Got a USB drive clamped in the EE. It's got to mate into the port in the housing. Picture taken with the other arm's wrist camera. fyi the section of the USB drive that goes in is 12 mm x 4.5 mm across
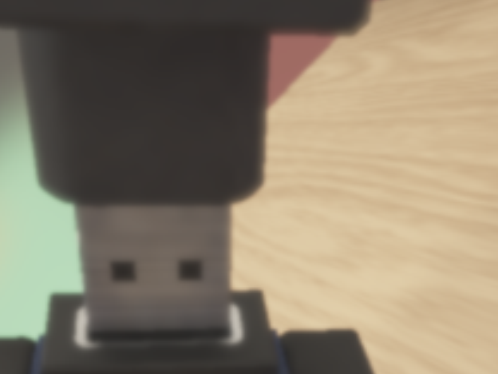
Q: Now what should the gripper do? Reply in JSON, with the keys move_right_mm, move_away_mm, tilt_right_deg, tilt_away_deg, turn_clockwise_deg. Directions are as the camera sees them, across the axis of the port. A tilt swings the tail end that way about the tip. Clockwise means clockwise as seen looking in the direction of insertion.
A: {"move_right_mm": 0.0, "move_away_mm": 0.0, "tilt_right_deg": 0, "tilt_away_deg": 0, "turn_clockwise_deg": 0}
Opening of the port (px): (159, 324)
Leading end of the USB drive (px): (159, 316)
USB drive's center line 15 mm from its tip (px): (151, 143)
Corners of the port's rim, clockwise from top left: (86, 310), (229, 307), (234, 339), (84, 343)
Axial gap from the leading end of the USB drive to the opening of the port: 0.8 mm
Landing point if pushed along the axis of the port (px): (159, 324)
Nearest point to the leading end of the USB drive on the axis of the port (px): (159, 316)
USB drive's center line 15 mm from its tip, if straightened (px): (151, 143)
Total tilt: 0 degrees
